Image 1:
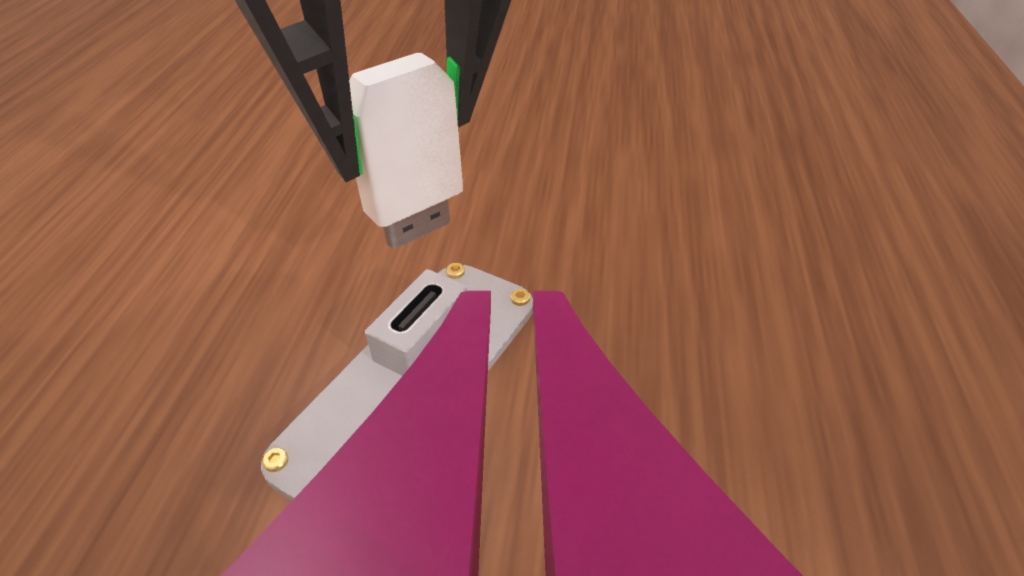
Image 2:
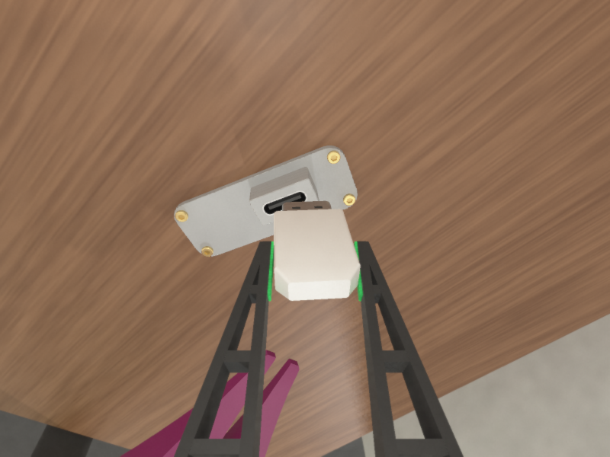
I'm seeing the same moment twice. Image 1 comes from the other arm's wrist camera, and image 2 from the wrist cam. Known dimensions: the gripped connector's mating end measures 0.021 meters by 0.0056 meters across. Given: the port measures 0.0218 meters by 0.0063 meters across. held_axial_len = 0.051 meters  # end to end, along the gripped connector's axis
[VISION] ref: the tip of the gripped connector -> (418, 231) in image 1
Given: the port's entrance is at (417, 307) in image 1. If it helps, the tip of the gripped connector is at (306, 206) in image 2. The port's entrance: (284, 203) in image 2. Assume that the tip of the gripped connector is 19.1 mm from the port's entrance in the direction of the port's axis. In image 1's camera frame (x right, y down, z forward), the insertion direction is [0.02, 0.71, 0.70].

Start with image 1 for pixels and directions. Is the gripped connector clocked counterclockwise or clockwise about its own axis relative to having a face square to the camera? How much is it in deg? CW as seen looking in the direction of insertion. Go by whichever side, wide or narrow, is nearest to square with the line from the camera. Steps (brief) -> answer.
Across its tip, its midline runs from (388, 245) to (448, 217)
Square to the camera, that would run from (383, 236) to (453, 226)
So it's rolled about 26° counterclockwise
=> 26° counterclockwise
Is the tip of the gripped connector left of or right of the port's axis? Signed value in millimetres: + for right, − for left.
4.4
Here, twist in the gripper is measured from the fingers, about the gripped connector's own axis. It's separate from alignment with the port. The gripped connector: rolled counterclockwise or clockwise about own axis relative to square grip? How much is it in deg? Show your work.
Across its tip, its midline runs from (388, 245) to (448, 217)
Square in the fingers, that would run from (388, 245) to (448, 217)
So it's rolled about 0°
=> 0°
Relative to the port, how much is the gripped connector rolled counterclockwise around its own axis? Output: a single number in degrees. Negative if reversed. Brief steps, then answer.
Across its tip, its midline runs from (388, 245) to (448, 217)
Matched to the port, that would run from (397, 251) to (439, 212)
So it's rolled about 22° clockwise
=> -22
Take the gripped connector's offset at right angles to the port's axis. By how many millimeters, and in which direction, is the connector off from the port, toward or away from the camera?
12.3 mm away from the camera
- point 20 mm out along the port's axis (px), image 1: (408, 258)
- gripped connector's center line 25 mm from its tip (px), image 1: (407, 159)
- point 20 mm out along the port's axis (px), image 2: (285, 226)
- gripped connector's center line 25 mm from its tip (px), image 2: (311, 241)
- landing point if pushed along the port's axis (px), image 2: (303, 185)
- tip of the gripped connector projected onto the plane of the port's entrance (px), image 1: (426, 277)
